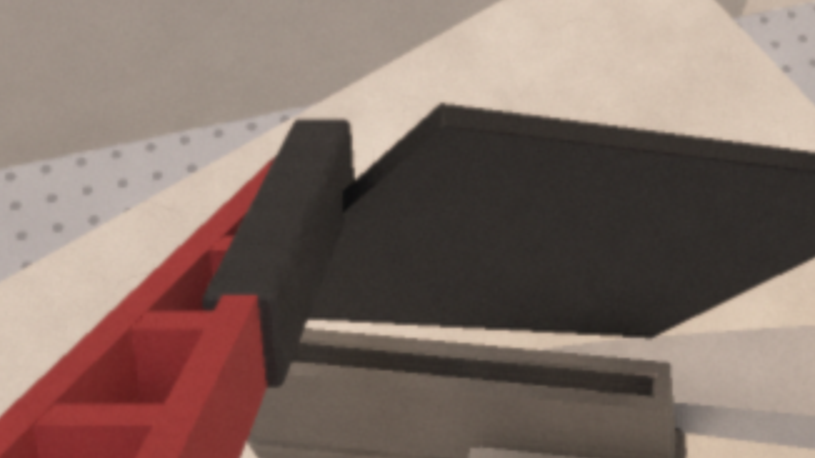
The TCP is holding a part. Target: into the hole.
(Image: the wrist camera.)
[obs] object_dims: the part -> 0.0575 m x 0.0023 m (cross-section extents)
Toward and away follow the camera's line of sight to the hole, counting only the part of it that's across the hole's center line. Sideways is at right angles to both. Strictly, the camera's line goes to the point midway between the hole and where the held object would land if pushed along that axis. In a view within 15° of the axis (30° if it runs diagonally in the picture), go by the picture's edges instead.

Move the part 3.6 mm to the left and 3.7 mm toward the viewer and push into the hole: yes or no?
No. That move goes the wrong way. Tilt the part's back end 27.9° to the left and 20.7° away from the viewer, pivoting on its leading end. Twist it 15.4° clockwise, as seen from its back end. Shift the part 3.6 mm to the left and 3.7 mm away from the viewer. Then guide it straight in.
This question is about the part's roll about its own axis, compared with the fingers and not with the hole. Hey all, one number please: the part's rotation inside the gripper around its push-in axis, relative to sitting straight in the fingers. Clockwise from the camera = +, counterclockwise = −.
-6.0°
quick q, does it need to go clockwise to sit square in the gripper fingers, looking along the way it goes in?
yes
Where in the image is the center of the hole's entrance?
(438, 364)
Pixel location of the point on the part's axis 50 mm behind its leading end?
(662, 187)
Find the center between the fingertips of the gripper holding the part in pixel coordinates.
(630, 157)
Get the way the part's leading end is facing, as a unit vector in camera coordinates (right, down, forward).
[-0.50, 0.33, 0.80]
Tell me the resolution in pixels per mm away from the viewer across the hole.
6.7
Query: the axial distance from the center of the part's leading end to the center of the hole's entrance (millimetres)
17.7 mm
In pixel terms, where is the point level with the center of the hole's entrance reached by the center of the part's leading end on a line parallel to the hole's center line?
(471, 378)
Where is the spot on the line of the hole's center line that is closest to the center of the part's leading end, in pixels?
(416, 304)
